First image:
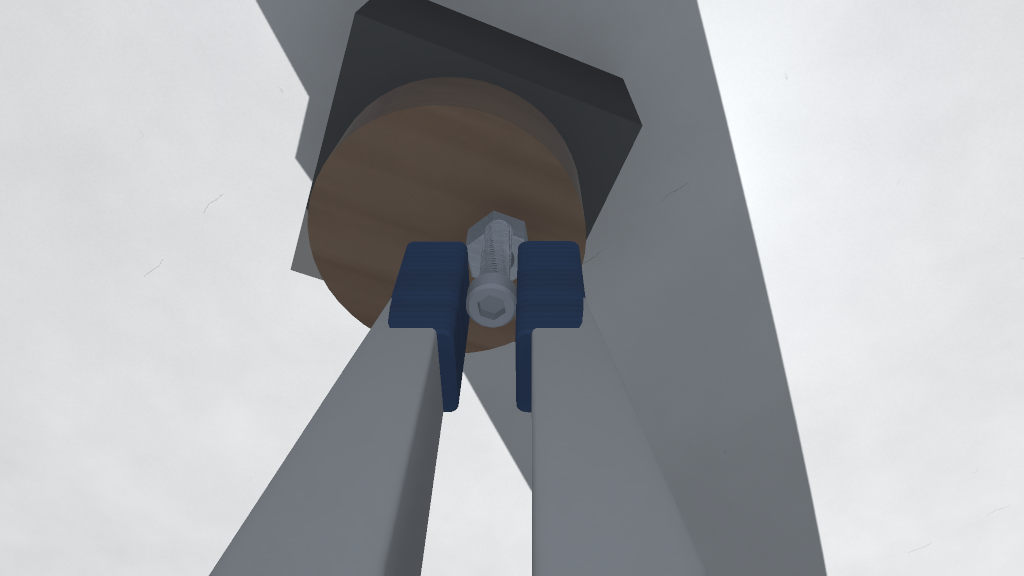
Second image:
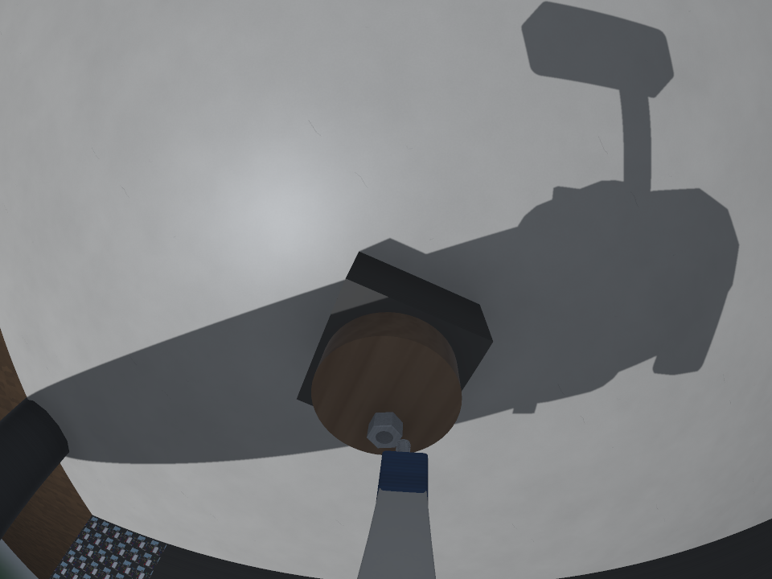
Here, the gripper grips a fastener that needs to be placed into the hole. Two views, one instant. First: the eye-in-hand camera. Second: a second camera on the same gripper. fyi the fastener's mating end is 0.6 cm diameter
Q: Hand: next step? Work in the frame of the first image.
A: Shift the fastener 8.2 mm further from the camera. Then guide it straight in.
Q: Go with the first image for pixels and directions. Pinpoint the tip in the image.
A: [498, 231]
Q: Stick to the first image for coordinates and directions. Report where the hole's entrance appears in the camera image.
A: [497, 259]
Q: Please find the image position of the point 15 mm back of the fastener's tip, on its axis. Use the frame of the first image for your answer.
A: [495, 266]
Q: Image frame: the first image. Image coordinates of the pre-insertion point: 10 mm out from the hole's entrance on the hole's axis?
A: [495, 282]
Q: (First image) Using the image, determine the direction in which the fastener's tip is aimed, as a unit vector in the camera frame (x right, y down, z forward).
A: [0.02, -0.52, 0.86]
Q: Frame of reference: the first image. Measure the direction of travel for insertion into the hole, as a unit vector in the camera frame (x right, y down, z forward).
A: [0.01, -0.52, 0.85]
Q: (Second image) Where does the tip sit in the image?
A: [403, 443]
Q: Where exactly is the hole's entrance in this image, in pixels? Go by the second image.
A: [384, 437]
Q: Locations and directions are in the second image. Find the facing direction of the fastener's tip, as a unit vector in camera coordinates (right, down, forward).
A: [0.06, -0.35, 0.93]
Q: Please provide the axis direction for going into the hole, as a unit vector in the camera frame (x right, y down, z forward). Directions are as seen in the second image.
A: [0.07, -0.36, 0.93]
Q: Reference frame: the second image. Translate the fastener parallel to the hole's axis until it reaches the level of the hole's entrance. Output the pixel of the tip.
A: [403, 439]
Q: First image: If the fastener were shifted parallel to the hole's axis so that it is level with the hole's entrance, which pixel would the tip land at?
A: [499, 226]
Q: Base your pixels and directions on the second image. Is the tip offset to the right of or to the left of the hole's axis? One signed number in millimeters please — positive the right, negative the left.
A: 8.2
